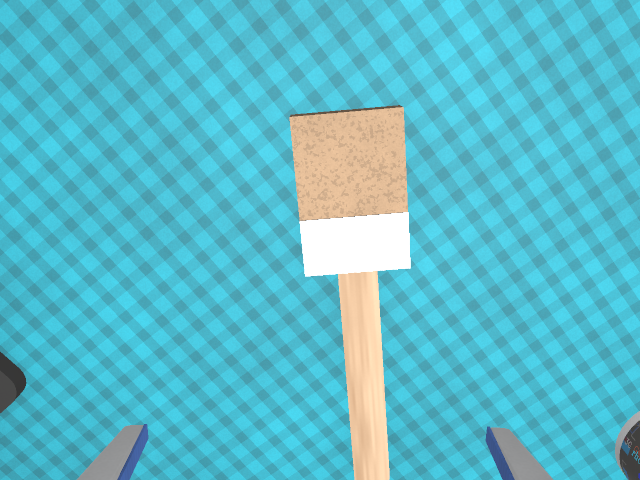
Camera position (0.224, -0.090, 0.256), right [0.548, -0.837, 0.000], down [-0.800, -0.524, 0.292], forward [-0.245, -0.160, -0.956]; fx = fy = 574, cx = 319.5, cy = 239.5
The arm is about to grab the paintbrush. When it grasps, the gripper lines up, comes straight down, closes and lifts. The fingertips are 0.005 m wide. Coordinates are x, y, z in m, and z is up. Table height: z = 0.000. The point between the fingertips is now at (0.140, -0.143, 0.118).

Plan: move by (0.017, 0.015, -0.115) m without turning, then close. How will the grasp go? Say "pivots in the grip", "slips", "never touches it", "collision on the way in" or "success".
success
